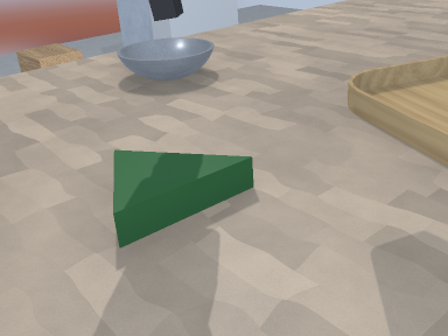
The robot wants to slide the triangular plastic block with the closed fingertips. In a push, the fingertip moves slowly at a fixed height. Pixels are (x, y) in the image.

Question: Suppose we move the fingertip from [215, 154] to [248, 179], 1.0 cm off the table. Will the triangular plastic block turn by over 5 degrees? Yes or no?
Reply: Yes
